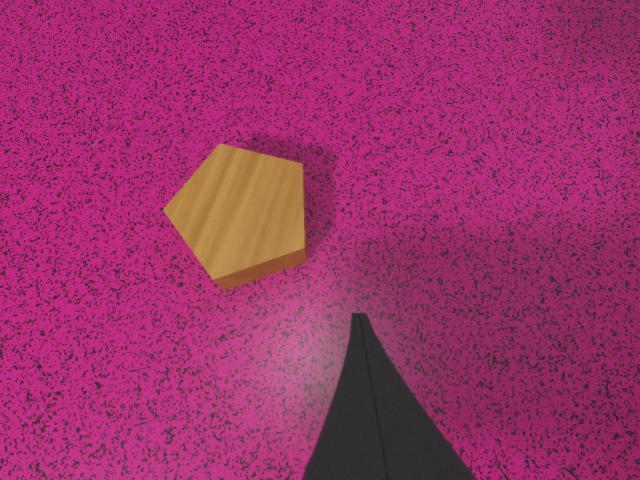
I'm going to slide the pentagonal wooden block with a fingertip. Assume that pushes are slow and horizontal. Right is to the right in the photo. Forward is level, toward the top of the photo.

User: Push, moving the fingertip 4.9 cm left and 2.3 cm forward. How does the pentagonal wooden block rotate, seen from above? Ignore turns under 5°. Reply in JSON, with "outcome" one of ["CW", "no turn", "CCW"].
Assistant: {"outcome": "CW"}
